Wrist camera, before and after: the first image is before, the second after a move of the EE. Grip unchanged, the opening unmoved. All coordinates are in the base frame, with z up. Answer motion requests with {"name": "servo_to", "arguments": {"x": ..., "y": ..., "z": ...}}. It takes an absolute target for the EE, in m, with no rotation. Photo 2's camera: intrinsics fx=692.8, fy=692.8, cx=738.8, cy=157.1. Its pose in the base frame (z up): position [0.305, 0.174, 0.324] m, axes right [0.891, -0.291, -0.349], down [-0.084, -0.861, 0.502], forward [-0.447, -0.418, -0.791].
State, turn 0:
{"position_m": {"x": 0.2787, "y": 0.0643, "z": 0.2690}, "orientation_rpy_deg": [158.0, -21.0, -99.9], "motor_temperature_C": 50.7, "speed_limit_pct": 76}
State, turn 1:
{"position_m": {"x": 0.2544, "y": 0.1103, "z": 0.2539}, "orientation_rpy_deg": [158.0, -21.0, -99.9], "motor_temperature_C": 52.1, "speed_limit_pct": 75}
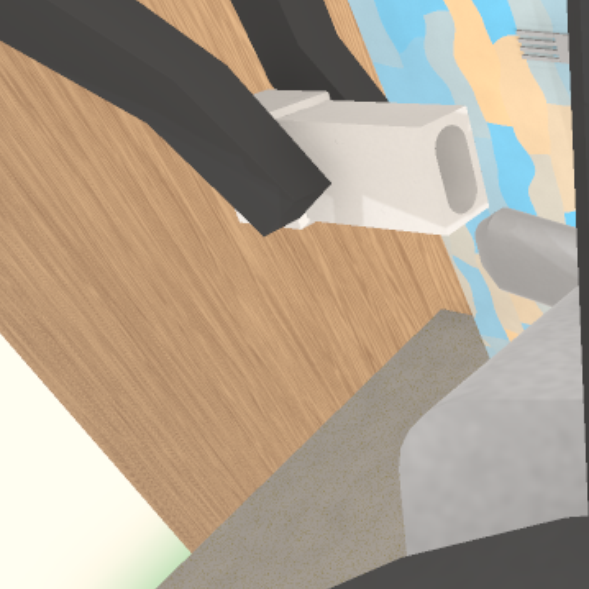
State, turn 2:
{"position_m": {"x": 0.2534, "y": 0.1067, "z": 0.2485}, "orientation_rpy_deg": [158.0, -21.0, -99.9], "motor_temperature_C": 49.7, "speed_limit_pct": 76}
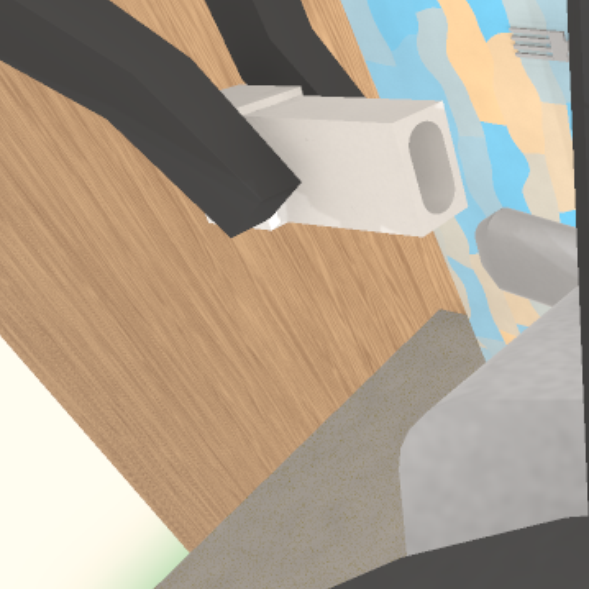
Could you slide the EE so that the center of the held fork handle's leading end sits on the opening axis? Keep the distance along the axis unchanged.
{"name": "servo_to", "arguments": {"x": 0.2543, "y": 0.1143, "z": 0.2377}}

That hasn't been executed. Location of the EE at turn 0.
{"x": 0.2787, "y": 0.0643, "z": 0.2690}
